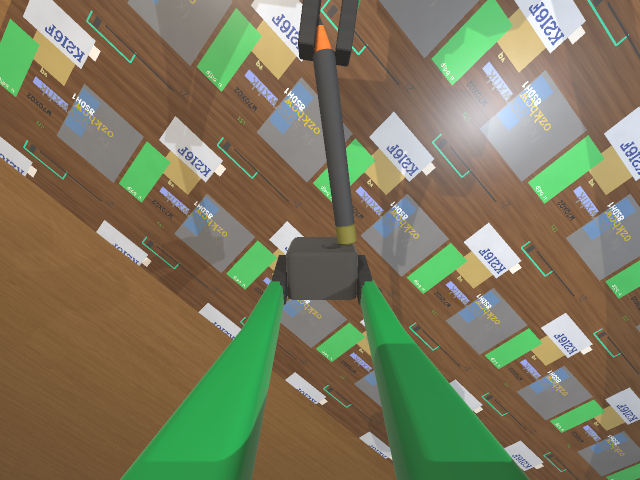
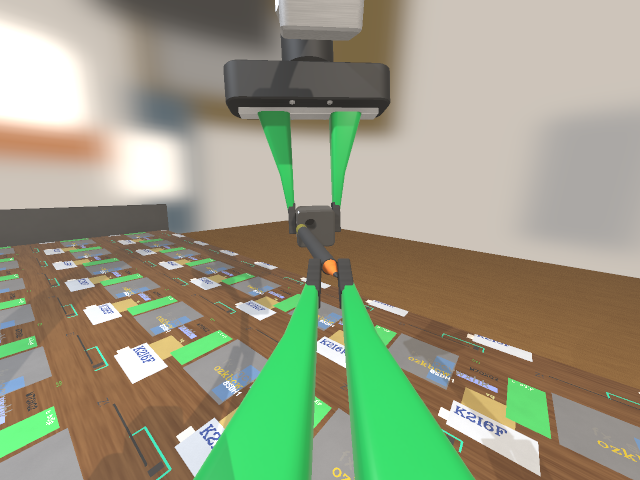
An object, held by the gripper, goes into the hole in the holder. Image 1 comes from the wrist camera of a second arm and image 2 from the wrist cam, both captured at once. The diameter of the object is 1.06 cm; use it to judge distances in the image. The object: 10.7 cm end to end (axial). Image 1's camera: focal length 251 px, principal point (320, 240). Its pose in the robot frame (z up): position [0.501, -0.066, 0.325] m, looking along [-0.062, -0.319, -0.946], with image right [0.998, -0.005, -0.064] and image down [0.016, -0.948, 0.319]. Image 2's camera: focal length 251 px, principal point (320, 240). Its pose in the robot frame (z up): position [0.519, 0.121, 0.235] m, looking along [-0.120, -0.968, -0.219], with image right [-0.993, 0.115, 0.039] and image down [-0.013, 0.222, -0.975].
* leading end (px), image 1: (347, 242)
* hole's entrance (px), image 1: (331, 246)
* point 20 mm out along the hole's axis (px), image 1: (331, 209)
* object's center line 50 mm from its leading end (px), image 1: (335, 149)
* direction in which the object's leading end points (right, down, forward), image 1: [0.15, 0.96, 0.25]
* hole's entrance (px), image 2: (310, 224)
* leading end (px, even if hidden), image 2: (301, 229)
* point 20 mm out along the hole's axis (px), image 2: (312, 230)
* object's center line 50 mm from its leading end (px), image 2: (313, 245)
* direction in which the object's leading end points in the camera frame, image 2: [-0.26, -0.28, 0.92]
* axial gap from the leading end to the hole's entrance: 0.8 mm
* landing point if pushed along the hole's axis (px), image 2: (301, 229)
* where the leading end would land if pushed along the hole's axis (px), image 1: (347, 244)
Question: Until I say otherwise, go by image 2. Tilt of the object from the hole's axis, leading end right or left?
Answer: left
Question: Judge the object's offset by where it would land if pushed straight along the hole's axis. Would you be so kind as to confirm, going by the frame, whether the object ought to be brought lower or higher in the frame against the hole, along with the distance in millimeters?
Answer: Higher, 3.8 mm
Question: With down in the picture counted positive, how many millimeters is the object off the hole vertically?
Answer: 3.8 mm
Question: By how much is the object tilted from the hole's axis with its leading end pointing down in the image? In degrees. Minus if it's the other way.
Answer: 0
